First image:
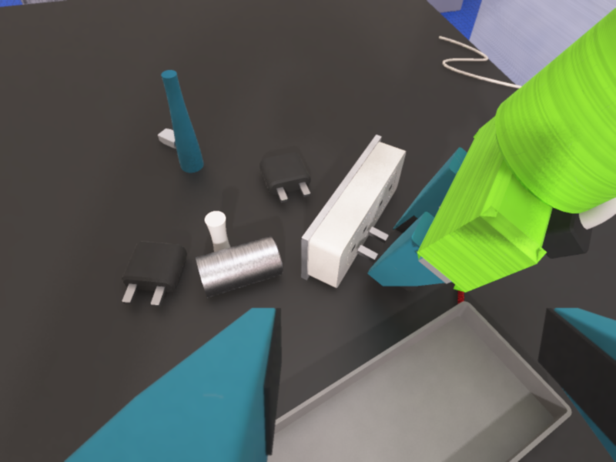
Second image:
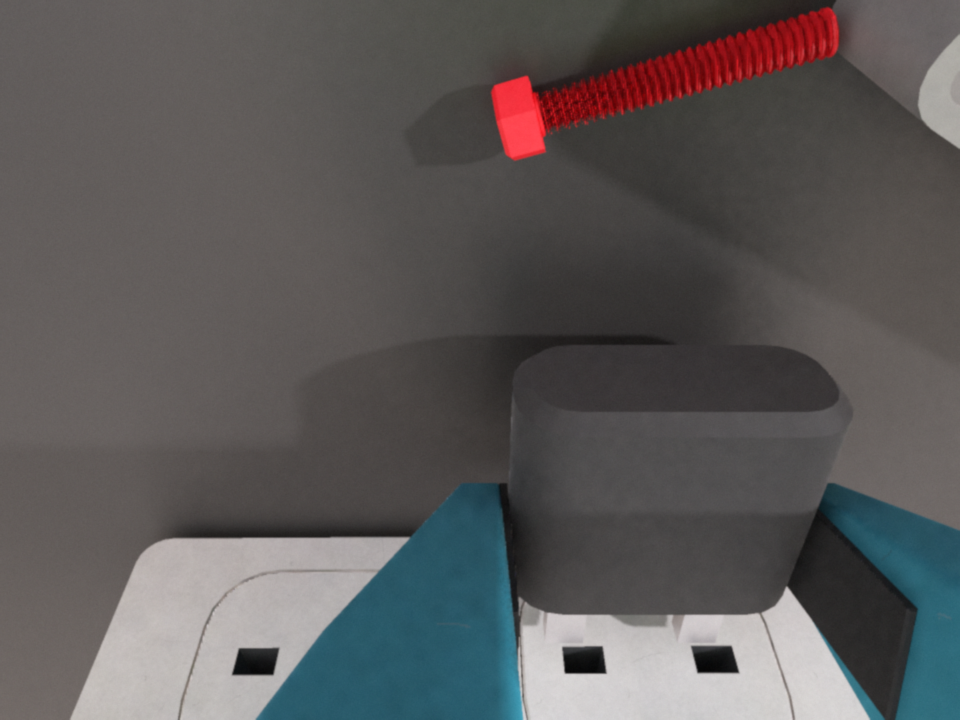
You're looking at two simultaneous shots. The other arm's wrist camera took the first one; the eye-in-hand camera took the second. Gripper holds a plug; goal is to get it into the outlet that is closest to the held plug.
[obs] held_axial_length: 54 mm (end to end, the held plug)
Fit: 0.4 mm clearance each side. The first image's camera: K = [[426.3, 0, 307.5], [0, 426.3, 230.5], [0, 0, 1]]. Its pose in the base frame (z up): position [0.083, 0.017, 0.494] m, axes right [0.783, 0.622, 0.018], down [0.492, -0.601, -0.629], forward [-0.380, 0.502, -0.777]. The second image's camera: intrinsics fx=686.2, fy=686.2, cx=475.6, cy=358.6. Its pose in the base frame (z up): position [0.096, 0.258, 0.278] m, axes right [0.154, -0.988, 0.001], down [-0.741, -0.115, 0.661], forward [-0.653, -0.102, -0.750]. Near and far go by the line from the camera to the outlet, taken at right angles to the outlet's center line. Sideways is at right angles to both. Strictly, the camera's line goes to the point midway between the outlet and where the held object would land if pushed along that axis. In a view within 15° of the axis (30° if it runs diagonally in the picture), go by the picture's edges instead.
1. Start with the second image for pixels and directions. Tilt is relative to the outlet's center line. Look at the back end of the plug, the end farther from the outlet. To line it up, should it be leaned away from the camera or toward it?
Toward it
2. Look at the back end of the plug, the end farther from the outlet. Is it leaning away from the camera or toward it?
Away
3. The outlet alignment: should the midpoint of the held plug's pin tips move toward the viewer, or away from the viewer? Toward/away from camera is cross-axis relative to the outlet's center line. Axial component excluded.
toward
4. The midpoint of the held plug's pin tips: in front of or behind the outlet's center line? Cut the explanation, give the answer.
behind
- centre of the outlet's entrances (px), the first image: (359, 238)
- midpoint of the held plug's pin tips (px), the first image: (363, 239)
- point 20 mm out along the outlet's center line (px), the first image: (382, 248)
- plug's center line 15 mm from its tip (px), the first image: (380, 248)
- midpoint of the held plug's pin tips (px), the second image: (627, 633)
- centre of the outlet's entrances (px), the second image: (649, 659)
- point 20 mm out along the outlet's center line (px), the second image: (670, 597)
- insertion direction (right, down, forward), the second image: [0.01, 0.75, 0.66]
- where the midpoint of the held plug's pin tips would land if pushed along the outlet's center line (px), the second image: (625, 642)
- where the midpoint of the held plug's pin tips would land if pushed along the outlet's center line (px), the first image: (360, 237)
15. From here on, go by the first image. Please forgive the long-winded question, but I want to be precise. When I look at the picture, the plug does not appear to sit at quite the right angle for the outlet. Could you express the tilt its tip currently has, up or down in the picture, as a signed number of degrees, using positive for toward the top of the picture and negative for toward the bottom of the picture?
+5°
